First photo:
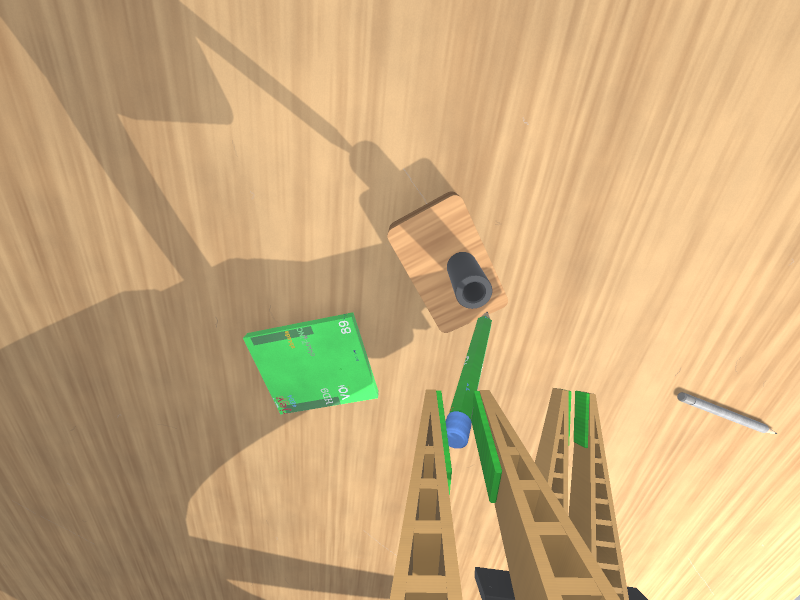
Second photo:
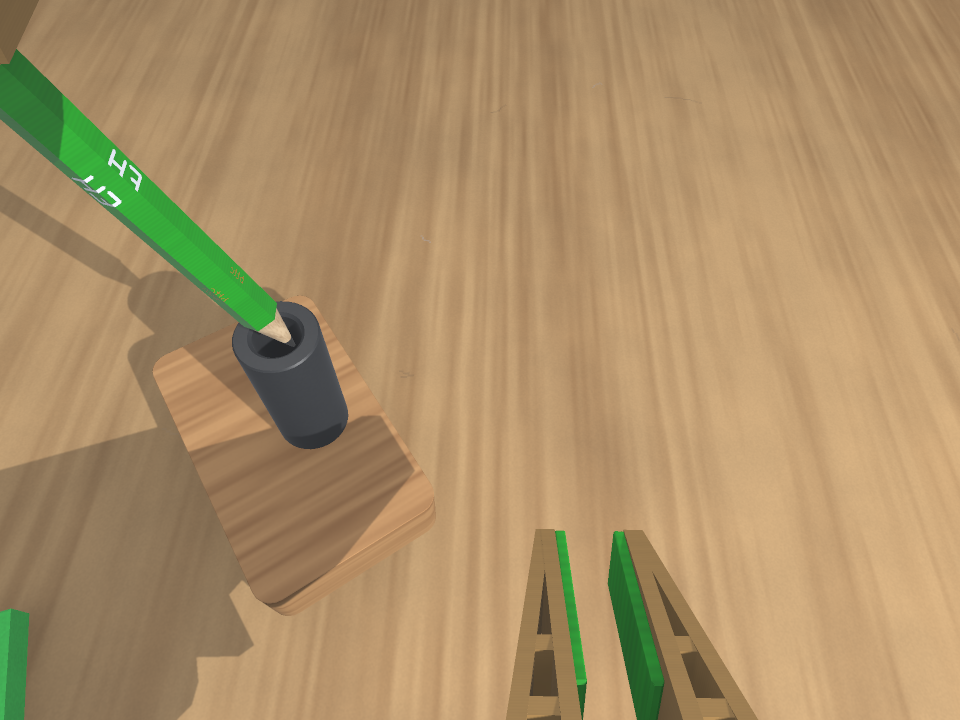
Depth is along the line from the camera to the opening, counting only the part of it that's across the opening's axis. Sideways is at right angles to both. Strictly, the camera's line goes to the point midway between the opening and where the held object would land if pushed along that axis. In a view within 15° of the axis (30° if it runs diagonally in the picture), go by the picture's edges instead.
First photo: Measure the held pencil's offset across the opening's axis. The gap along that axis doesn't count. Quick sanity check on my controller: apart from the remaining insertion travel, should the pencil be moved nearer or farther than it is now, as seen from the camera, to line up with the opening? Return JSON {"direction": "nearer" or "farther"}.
{"direction": "nearer"}
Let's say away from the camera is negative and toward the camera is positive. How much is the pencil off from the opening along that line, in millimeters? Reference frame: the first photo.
-10.4 mm
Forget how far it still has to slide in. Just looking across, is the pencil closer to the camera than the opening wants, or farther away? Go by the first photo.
farther away
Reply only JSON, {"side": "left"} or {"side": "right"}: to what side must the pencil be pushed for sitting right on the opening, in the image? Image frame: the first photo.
{"side": "left"}
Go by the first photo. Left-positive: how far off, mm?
-1.8 mm
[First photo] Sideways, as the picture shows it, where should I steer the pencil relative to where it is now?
Further left
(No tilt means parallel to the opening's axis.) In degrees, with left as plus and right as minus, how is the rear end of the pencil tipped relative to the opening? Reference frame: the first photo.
+16°
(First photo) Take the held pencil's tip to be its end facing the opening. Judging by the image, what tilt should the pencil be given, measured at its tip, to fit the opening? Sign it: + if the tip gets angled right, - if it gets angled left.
-16°
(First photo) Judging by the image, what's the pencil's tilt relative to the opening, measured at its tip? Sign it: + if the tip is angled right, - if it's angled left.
16°
